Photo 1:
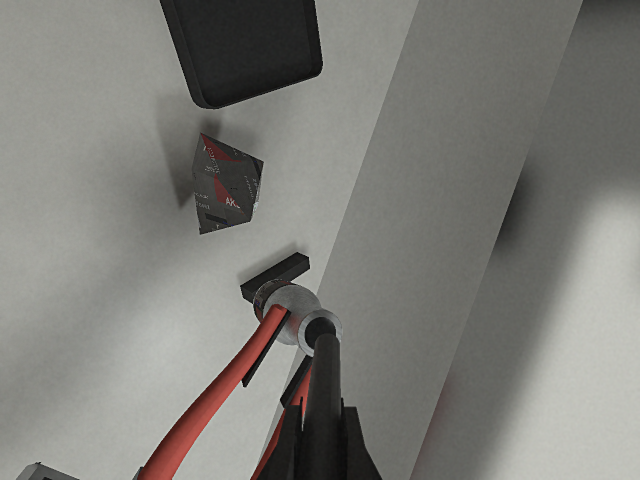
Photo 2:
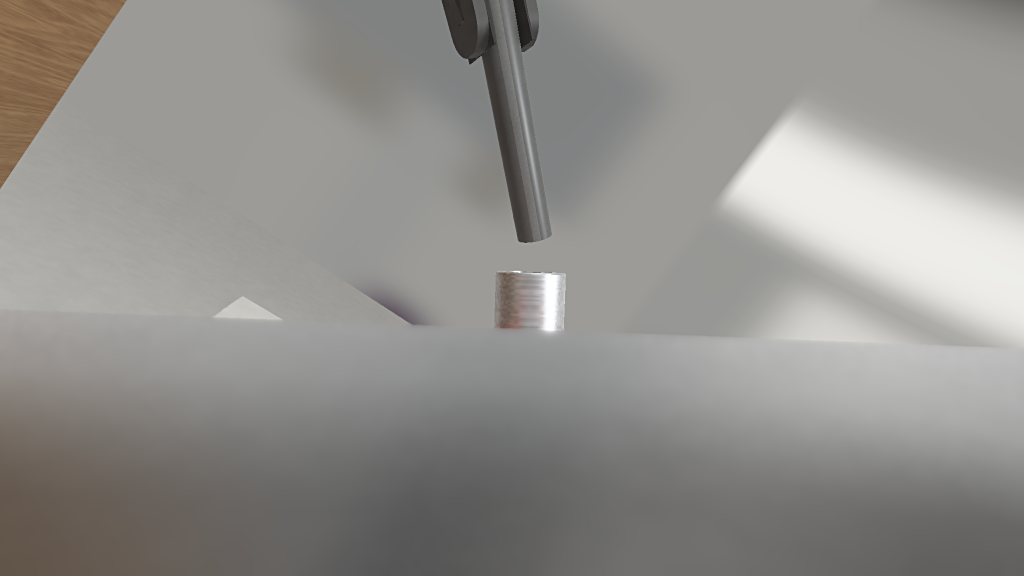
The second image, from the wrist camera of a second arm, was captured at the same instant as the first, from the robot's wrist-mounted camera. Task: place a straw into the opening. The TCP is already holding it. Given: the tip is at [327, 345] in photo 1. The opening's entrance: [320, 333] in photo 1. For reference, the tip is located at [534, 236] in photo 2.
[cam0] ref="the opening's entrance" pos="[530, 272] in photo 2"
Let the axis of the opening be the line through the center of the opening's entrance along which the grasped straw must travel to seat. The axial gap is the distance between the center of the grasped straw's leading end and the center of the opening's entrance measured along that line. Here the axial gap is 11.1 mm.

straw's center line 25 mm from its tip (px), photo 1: [325, 374]
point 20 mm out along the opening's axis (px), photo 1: [335, 344]
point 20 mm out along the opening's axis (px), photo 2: [532, 209]
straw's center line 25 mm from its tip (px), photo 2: [520, 155]
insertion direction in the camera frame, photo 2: [-0.03, 1.00, 0.05]
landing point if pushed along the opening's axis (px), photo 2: [533, 272]
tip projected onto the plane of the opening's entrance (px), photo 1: [319, 339]

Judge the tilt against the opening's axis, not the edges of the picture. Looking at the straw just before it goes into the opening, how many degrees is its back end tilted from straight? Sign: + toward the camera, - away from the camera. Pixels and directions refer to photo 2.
+19.7°

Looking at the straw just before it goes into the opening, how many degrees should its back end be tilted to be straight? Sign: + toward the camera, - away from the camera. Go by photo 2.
-19.7°

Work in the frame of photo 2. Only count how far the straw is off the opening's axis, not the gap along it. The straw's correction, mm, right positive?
-0.9 mm

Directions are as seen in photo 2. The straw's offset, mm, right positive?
0.9 mm

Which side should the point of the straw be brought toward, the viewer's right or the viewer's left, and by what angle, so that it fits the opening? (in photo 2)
The viewer's left, 11.8°

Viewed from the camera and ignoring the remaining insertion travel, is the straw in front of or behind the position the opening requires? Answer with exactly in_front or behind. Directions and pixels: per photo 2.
in_front

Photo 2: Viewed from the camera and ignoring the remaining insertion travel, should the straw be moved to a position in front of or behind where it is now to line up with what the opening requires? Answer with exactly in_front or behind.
behind

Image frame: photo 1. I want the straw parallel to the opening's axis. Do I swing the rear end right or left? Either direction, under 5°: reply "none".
right
